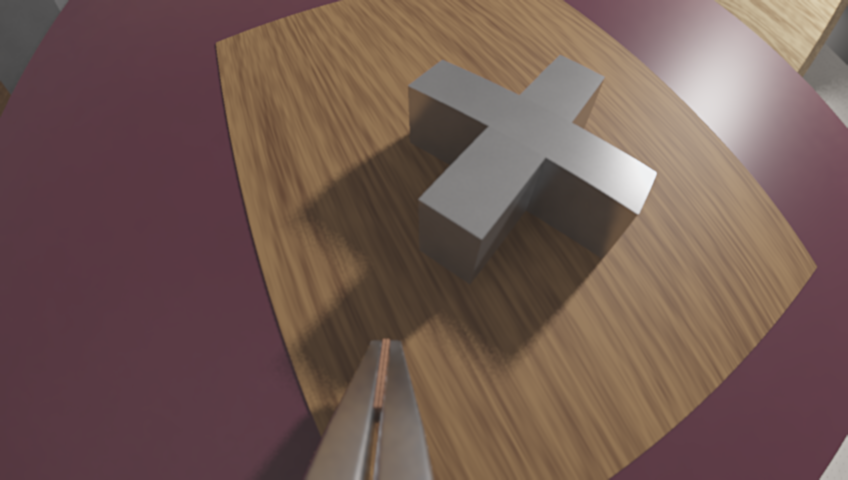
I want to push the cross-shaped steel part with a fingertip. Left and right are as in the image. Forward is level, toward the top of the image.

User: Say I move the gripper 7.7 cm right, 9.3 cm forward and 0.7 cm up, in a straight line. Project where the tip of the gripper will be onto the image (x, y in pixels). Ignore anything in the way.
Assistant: (584, 108)

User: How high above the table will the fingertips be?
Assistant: 2.0 cm

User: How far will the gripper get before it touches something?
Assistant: About 3.3 cm
